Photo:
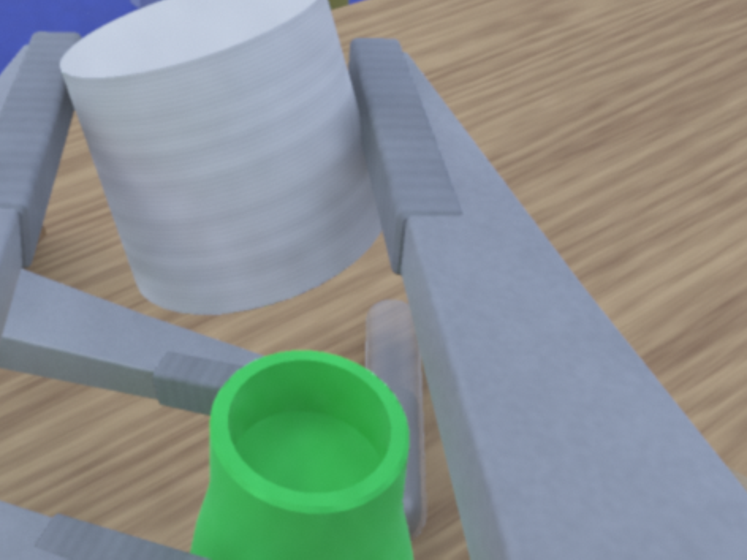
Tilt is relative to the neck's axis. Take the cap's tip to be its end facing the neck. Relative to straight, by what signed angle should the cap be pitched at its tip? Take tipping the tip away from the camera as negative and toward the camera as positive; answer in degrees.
-10°

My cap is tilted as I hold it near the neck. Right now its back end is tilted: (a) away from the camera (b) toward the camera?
a

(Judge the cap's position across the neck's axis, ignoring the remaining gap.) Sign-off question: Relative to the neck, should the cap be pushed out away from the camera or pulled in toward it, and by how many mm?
Out away from the camera, 2.5 mm

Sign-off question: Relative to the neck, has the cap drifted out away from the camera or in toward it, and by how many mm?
In toward the camera, 2.5 mm

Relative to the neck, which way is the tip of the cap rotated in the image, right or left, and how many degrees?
Right, 18 degrees

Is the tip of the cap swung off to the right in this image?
Yes.

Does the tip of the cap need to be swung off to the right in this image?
No.

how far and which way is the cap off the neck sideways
7.4 mm left

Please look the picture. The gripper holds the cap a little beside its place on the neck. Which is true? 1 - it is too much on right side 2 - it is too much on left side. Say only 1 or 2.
2

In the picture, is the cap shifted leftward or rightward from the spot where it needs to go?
It's shifted leftward.
